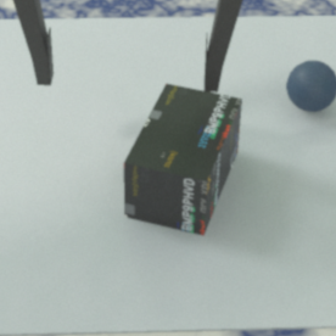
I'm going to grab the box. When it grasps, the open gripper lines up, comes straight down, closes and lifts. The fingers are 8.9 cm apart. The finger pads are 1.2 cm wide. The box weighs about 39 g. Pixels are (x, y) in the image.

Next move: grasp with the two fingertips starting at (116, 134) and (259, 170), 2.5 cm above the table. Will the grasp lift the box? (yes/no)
yes
